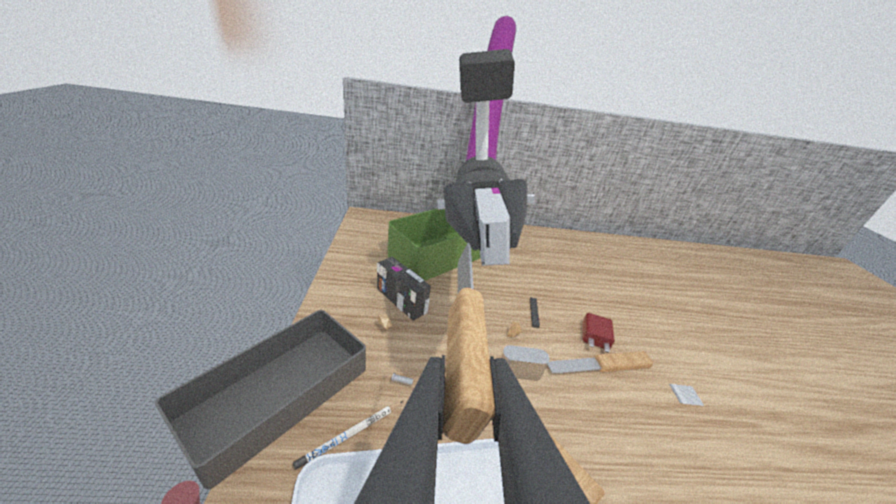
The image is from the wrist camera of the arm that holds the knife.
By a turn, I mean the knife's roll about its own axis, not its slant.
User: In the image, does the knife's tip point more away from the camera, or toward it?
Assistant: Away
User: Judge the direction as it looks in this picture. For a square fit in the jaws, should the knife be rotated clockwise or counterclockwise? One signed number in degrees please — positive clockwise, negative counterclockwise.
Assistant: -24
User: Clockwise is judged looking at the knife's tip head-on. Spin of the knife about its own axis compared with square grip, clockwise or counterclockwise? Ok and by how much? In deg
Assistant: Counterclockwise, 24°
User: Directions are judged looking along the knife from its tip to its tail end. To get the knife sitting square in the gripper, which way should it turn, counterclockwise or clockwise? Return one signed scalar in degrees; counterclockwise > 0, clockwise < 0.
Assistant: -24
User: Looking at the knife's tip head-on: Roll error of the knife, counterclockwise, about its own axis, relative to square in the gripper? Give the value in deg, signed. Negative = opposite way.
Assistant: 24
